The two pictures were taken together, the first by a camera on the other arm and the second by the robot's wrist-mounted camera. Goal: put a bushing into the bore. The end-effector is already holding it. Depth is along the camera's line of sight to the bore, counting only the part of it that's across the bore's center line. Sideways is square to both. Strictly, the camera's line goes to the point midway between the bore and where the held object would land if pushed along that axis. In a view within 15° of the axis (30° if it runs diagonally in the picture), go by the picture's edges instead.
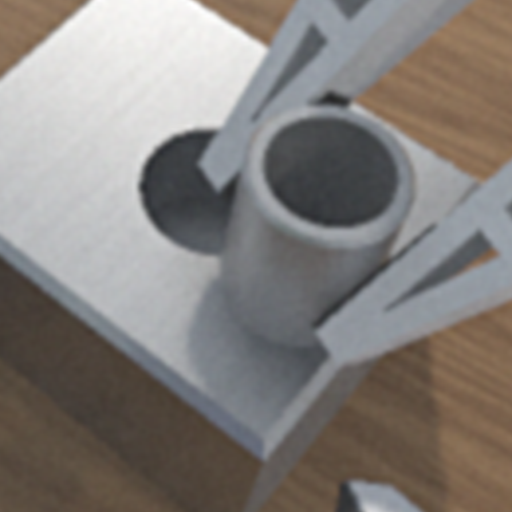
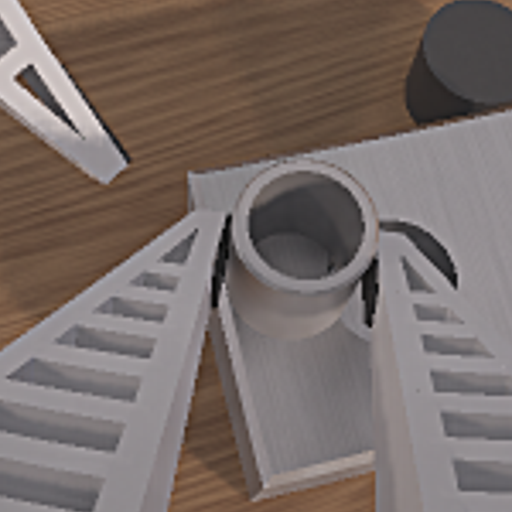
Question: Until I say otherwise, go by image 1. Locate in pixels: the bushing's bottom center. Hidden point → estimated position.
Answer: (293, 277)

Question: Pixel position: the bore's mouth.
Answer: (215, 189)

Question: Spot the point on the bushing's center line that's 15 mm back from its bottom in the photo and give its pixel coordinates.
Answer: (313, 220)

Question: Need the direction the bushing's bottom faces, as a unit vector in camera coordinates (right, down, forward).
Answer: [-0.02, 0.57, 0.82]

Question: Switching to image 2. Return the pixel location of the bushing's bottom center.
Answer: (288, 279)

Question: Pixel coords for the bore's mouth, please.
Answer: (393, 282)

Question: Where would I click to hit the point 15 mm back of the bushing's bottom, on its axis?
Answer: (298, 250)

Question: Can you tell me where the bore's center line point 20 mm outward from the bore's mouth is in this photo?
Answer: (419, 242)

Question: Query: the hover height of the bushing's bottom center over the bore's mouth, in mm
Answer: 0.2 mm

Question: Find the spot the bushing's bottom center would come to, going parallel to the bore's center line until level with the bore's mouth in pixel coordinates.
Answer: (288, 279)

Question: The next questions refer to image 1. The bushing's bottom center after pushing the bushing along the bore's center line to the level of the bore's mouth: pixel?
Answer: (293, 278)

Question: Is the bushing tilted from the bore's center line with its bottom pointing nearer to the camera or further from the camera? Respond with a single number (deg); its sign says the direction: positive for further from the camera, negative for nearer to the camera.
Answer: 0

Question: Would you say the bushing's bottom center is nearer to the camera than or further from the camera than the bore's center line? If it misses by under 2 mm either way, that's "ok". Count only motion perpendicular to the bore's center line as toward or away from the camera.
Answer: nearer

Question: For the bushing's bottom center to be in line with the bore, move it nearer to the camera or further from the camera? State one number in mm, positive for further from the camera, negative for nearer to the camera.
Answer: 10.8

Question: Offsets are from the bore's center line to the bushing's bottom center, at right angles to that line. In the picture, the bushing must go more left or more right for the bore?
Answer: More left

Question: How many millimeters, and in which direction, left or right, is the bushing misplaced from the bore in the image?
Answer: 13.7 mm, right
